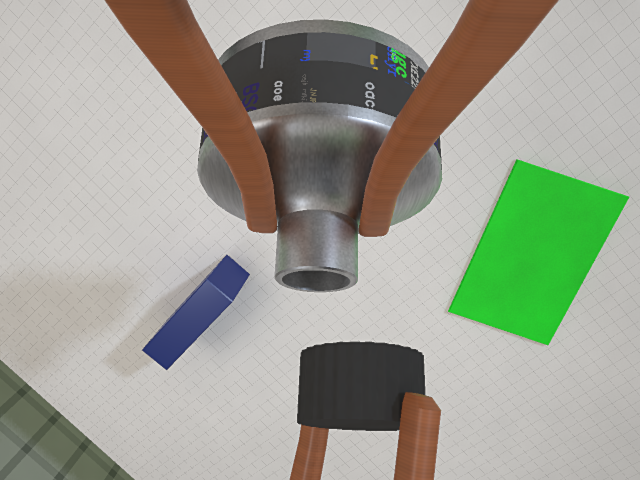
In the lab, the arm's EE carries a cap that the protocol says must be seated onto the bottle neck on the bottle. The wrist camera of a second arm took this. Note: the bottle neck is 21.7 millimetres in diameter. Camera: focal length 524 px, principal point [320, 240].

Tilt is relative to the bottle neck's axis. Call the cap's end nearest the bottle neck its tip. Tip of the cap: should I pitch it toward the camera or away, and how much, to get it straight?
Toward, 2°
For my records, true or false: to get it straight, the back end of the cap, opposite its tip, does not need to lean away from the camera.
False
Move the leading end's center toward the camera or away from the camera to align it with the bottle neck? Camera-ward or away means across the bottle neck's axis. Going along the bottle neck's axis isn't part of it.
Away
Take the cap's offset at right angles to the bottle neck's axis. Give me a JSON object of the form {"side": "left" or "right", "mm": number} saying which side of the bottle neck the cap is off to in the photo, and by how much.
{"side": "right", "mm": 11.4}
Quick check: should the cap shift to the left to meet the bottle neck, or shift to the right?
It should shift to the left.
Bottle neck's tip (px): [316, 281]
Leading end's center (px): [361, 355]
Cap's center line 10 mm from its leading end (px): [361, 400]
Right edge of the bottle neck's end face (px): [356, 282]
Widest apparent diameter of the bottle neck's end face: 80 px
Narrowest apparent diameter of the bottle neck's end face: 24 px
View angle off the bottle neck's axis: 73°
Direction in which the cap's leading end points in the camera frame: [0.04, -0.91, 0.41]
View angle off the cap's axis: 78°
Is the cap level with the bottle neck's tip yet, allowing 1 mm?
No
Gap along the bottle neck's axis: 20.2 mm
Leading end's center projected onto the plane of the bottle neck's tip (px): [361, 272]
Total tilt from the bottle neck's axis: 2°
